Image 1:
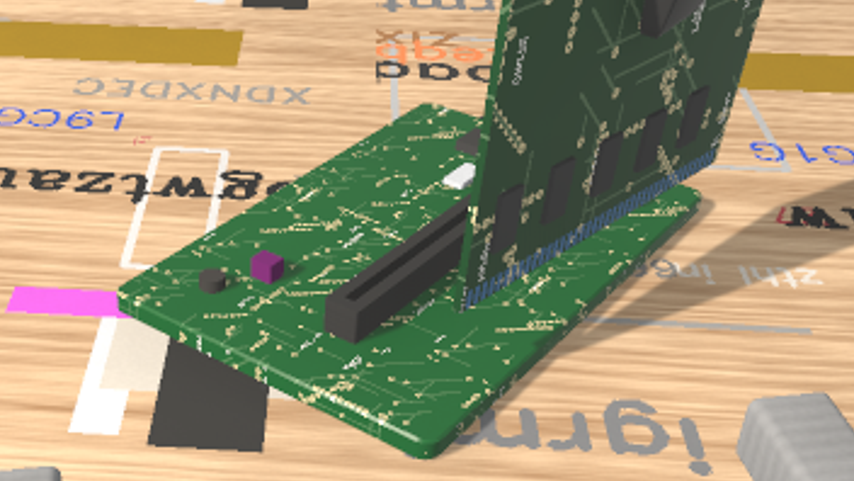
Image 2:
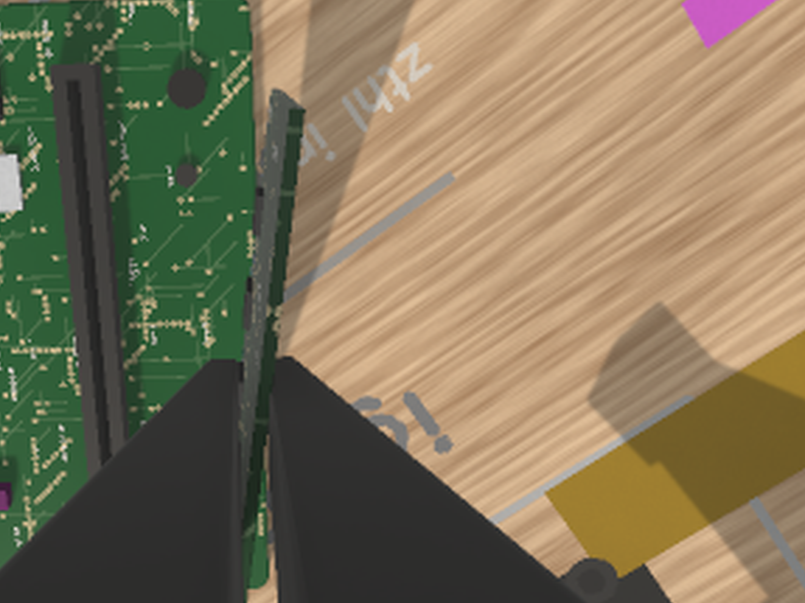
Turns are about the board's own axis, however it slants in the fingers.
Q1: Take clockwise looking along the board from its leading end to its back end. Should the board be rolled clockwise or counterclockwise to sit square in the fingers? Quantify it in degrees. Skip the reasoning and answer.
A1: Clockwise, 8°
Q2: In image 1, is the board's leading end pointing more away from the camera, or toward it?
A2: Away
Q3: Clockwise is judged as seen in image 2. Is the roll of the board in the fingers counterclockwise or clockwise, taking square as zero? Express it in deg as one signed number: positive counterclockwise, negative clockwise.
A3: -8
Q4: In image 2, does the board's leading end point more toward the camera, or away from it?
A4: Away
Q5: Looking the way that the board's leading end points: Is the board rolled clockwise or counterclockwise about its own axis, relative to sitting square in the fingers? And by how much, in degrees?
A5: Clockwise, 8°
